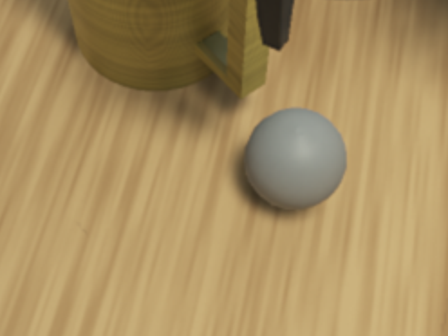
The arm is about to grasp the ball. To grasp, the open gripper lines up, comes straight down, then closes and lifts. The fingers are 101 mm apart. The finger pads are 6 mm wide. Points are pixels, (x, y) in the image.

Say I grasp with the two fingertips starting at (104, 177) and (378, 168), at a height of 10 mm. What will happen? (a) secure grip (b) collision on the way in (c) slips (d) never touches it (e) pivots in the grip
a
